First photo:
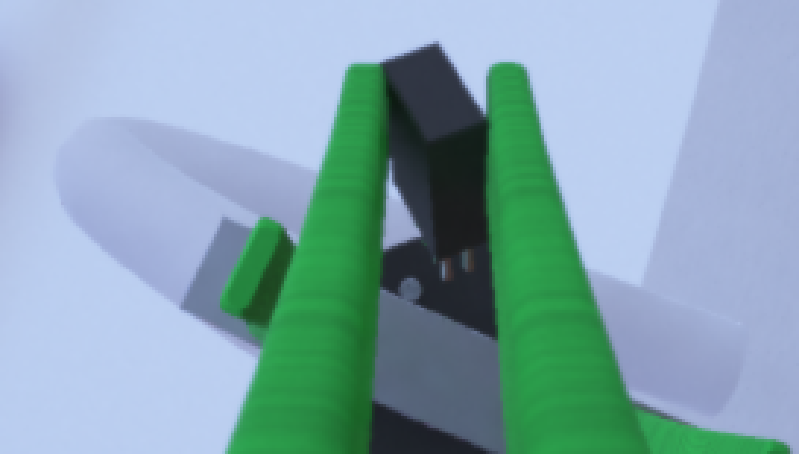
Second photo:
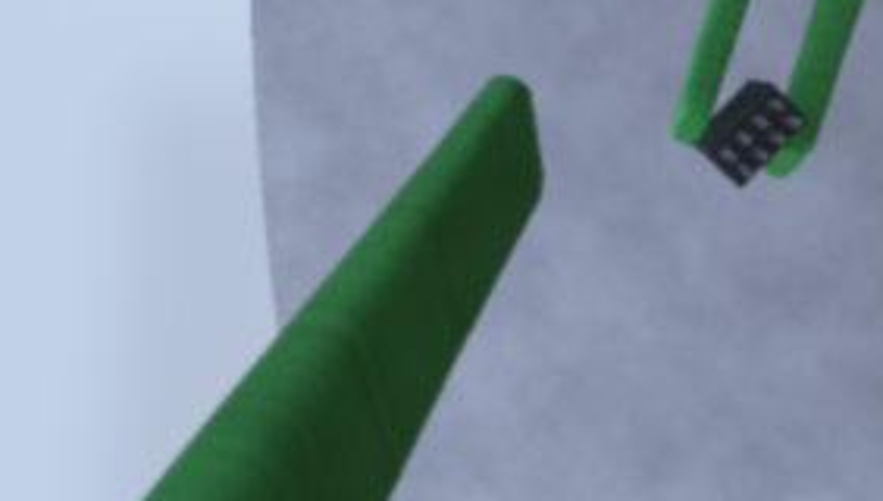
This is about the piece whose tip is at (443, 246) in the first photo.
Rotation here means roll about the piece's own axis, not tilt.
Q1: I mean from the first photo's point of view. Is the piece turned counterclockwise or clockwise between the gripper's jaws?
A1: counterclockwise
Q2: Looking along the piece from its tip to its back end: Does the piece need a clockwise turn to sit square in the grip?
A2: no
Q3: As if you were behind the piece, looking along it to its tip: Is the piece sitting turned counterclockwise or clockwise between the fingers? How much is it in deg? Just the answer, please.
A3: 24° counterclockwise
